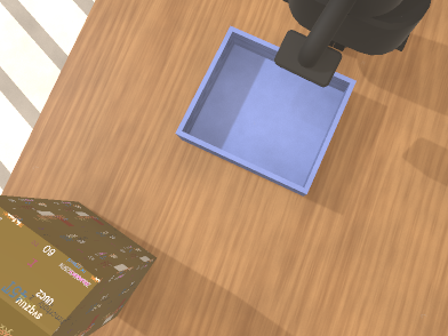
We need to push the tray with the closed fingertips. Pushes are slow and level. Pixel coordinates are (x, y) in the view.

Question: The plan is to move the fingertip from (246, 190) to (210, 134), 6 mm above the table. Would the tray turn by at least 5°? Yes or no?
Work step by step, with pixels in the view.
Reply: In the view, it goes mostly up.
The center of mass is at (266, 112).
The push's line passes left of the center of mass.
Pushing up, left of the center of mass, turns it clockwise.
Answer: Yes
